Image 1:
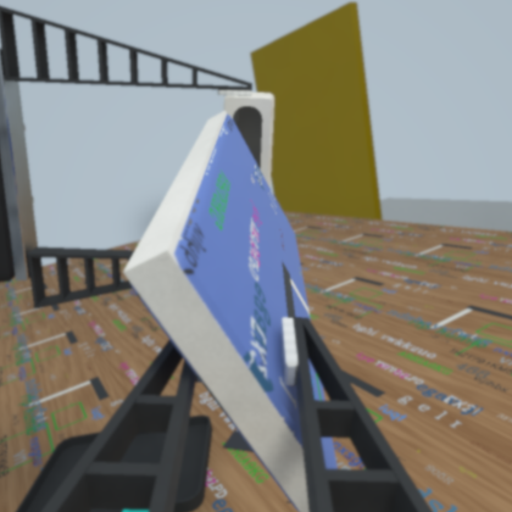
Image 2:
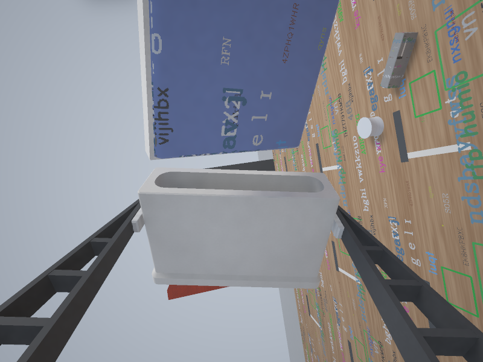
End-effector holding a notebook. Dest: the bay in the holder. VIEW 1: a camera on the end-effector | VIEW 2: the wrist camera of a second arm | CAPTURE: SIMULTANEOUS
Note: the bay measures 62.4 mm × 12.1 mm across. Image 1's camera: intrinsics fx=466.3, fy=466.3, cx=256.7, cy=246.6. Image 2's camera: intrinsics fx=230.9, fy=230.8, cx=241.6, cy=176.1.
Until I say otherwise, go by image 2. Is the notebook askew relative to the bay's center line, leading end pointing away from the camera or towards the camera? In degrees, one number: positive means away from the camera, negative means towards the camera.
-1.1
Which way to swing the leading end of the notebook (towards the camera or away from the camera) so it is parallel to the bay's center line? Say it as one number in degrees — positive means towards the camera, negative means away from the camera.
-1.1
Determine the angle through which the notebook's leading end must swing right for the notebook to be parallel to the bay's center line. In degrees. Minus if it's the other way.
+6.4
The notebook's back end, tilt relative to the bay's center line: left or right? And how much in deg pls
Right, 6.4°
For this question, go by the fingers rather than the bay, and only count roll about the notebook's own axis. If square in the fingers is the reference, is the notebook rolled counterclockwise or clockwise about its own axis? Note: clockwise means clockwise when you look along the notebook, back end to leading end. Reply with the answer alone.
Counterclockwise
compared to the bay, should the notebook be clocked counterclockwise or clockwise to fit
clockwise
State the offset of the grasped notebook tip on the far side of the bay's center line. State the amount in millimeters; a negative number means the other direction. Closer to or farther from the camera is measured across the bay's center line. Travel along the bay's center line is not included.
+4
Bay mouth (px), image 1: (245, 183)
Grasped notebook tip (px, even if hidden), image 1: (254, 183)
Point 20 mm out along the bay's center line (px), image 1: (243, 193)
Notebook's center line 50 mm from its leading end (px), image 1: (253, 233)
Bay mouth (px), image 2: (239, 181)
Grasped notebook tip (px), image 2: (234, 148)
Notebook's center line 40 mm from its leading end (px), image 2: (252, 18)
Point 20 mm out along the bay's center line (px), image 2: (241, 129)
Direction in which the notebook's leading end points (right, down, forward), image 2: [-0.14, 0.87, 0.47]
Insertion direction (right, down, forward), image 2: [-0.03, 0.87, 0.49]
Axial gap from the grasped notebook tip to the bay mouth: 11 mm
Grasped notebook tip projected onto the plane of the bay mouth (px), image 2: (233, 176)
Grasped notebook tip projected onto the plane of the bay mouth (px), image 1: (255, 178)
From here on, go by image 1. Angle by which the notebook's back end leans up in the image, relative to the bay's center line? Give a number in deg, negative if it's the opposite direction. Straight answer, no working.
-6.4
